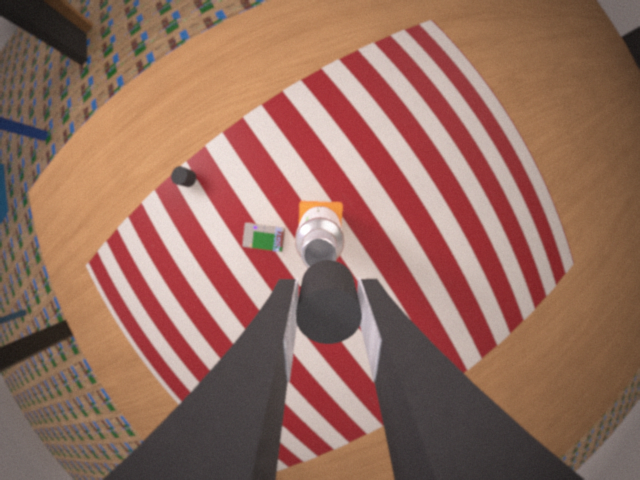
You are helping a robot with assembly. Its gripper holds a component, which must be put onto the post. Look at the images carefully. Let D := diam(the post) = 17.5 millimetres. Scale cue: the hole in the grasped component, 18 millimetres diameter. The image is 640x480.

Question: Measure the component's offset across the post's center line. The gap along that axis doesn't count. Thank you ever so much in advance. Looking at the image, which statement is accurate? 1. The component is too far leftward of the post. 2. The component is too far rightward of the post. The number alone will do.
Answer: 2

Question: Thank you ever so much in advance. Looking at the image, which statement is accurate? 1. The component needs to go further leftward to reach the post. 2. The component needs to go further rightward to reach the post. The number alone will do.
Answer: 1

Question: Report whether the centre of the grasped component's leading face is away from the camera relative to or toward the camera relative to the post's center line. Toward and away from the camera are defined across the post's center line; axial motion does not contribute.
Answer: Away

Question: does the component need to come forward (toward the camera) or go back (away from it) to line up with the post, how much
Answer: forward, 3.6 mm
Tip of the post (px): (319, 255)
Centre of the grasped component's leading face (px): (327, 284)
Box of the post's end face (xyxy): [301, 238, 337, 272]
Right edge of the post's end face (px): (337, 255)
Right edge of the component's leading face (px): (354, 284)
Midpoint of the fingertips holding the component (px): (328, 294)
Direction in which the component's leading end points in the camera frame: [0.02, -0.28, 0.96]
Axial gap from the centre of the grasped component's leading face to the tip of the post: 25.0 mm
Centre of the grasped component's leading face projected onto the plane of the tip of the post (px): (326, 262)
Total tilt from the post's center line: 1°
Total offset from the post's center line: 5.2 mm
